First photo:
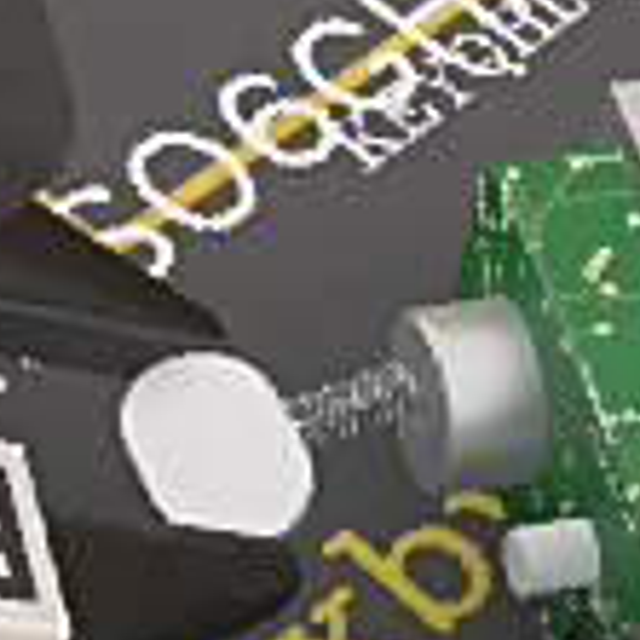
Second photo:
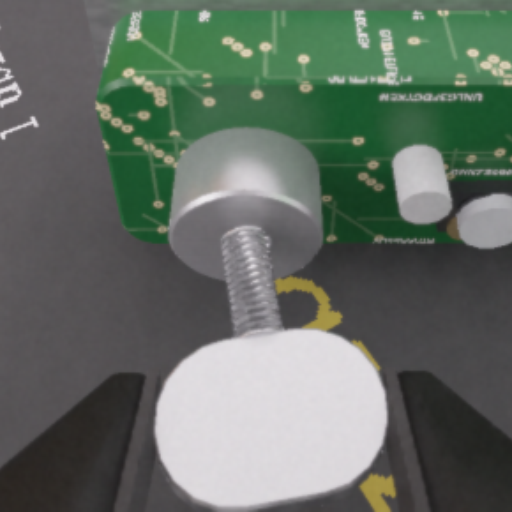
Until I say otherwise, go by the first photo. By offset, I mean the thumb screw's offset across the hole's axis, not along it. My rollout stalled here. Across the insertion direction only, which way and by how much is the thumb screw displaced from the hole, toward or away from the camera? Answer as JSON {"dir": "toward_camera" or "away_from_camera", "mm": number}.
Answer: {"dir": "toward_camera", "mm": 2.2}
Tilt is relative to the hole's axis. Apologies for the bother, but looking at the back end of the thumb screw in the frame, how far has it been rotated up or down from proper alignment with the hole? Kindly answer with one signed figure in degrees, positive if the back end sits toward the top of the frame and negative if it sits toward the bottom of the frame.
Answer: -10.3°
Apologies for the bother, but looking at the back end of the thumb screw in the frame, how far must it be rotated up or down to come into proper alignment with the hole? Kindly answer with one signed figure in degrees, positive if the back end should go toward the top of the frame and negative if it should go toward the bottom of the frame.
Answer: +10.3°
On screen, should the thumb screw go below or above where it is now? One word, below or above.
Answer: below
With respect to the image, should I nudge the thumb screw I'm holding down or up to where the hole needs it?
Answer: down
